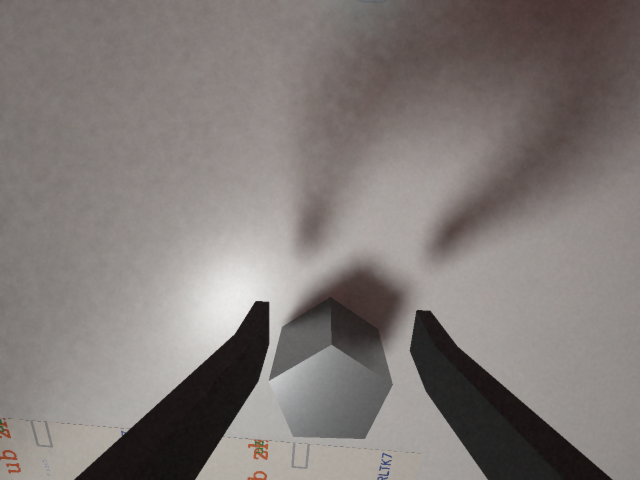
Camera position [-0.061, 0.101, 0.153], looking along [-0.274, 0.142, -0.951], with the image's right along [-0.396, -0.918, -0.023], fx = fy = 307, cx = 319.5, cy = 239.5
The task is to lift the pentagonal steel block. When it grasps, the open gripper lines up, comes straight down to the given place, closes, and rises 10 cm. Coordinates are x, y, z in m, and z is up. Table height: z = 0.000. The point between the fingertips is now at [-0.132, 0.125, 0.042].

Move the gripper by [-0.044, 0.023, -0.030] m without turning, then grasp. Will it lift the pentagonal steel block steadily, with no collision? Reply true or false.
true

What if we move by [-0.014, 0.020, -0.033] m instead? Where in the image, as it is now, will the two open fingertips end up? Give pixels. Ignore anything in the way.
[258, 322] and [368, 328]

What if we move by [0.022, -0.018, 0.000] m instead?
[286, 261] and [439, 270]

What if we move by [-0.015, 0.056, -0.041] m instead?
[207, 335] and [310, 341]

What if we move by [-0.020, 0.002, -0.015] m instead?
[290, 340] and [414, 347]

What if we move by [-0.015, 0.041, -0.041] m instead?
[230, 327] and [333, 333]

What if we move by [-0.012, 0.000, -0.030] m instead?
[289, 308] and [404, 314]
